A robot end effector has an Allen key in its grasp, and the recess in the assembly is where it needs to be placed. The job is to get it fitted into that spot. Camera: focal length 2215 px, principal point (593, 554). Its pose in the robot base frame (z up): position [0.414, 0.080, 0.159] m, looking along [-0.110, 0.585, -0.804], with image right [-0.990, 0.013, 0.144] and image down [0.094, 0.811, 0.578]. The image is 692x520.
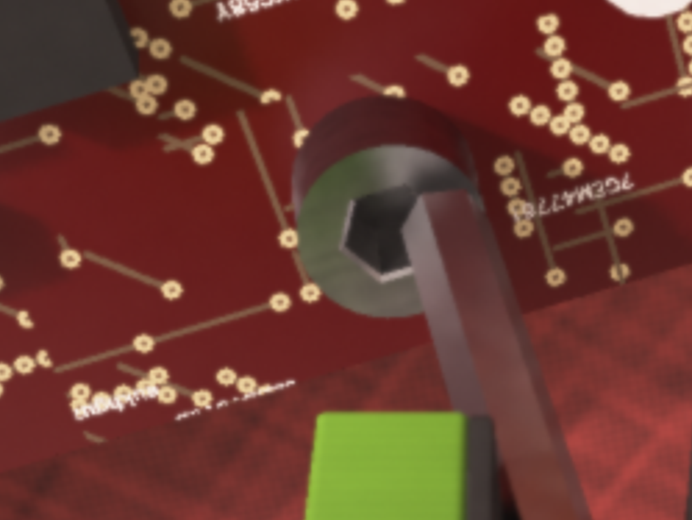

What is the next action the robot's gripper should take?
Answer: Swing the Allen key's rear end 4° left and 6° closer to the camera, pivoting on its tip. Roll it 14° counterclockwise, as seen from its rear end. Move the Allen key 3.3 mm left and 1.1 mm farther from the camera. Then push it straight in.
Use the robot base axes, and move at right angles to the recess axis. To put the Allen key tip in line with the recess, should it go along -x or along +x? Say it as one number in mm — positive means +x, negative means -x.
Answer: 3.2
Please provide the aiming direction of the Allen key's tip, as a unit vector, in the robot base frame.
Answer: [0.08, -0.09, -0.99]
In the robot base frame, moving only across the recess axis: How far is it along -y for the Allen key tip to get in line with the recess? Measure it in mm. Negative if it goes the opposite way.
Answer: -1.4
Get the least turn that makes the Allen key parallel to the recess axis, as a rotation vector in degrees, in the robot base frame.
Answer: [5, 4, 0]
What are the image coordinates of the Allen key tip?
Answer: (444, 221)
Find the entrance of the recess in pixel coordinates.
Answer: (392, 233)
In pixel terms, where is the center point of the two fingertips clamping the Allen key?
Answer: (593, 512)
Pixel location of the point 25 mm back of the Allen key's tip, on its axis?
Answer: (522, 466)
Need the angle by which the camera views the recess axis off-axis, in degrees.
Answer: 27°
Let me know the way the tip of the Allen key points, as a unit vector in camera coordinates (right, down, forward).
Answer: [-0.22, -0.64, 0.74]
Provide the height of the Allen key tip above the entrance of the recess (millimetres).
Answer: 1.7 mm
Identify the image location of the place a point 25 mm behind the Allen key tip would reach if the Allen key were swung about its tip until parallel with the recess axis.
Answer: (486, 436)
